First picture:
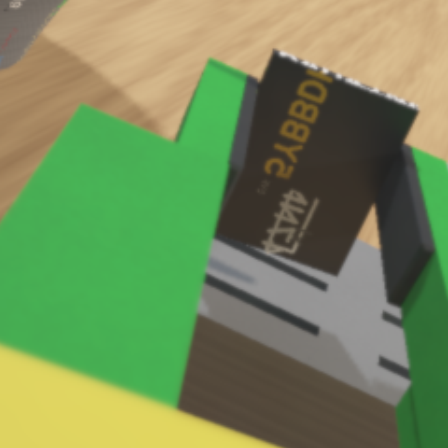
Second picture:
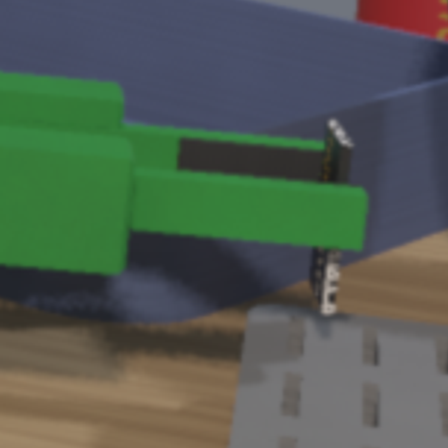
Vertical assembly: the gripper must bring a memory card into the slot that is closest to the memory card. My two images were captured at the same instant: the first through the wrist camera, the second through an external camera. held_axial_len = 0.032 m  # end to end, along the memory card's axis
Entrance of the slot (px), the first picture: (250, 299)
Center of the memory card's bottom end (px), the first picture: (269, 250)
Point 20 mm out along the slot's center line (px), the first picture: (302, 200)
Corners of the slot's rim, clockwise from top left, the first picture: (183, 261), (320, 326), (318, 337), (178, 270)
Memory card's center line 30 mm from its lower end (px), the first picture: (342, 90)
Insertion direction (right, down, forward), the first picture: [-0.43, 0.83, 0.36]
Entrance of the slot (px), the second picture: (296, 335)
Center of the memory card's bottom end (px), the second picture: (320, 298)
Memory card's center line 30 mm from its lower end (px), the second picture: (338, 142)
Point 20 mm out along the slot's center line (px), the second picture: (307, 233)
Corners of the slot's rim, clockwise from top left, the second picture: (290, 316), (305, 318), (303, 356), (286, 354)
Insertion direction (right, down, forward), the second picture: [-0.10, 0.99, 0.07]
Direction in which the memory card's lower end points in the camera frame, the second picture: [-0.11, 0.99, 0.03]
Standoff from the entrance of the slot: 8 mm
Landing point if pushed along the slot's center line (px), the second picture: (316, 337)
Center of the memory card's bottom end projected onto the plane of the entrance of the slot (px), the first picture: (250, 285)
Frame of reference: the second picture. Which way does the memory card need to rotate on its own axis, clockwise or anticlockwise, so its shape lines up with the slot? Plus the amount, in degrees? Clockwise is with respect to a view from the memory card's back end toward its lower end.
Clockwise, 7 deg
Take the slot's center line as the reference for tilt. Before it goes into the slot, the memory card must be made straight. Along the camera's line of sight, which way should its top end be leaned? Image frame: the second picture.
Toward the camera
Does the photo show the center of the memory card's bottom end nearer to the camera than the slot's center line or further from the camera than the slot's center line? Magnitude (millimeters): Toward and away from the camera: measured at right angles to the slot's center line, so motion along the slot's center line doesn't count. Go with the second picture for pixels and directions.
Further, 1 mm
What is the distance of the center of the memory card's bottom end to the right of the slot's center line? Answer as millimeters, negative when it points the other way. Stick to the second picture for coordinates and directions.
4
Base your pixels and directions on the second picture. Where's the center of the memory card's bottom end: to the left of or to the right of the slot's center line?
Right
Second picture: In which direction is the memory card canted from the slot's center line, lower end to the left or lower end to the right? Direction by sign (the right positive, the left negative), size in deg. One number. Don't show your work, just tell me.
0
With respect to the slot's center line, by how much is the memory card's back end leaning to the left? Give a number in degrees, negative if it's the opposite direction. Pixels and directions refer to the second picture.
0
